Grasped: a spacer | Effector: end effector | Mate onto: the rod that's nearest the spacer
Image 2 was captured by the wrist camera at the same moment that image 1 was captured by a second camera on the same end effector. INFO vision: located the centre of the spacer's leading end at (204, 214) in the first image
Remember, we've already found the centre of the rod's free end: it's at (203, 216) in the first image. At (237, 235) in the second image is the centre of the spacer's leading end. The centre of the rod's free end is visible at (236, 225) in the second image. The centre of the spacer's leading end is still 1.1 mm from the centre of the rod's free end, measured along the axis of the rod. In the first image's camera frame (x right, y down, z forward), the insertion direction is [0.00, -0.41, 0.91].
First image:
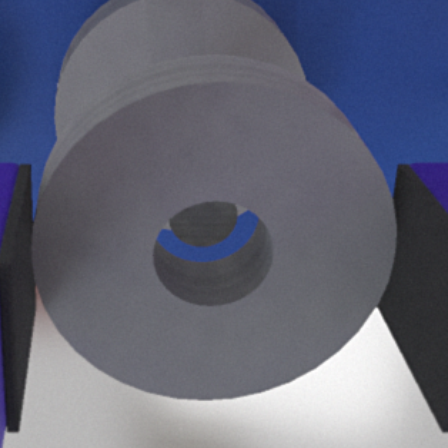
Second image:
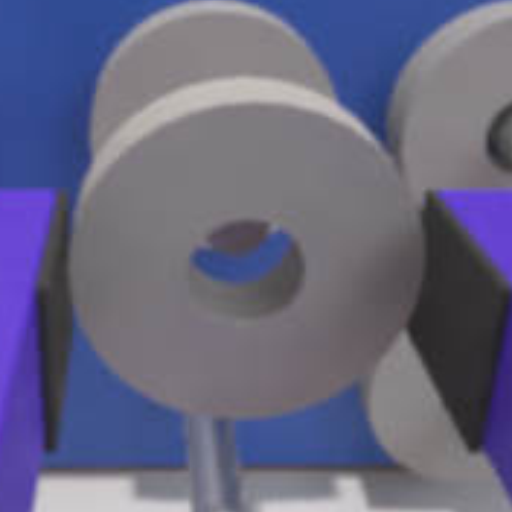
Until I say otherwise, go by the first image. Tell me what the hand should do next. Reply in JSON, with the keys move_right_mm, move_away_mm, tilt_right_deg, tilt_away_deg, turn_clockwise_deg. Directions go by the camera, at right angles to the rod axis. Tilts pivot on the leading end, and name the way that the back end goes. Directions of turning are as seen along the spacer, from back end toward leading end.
{"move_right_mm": -0.2, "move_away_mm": 0.9, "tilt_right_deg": 0, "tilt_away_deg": 0, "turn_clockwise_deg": 0}
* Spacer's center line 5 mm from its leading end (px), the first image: (208, 234)
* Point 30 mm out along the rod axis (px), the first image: (237, 374)
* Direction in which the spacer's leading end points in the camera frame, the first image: [0.00, -0.41, 0.91]
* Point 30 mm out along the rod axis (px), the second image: (271, 367)
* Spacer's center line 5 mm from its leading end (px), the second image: (241, 254)
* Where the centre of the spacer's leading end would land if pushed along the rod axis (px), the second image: (236, 232)
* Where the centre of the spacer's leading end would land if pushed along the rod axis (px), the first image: (203, 210)
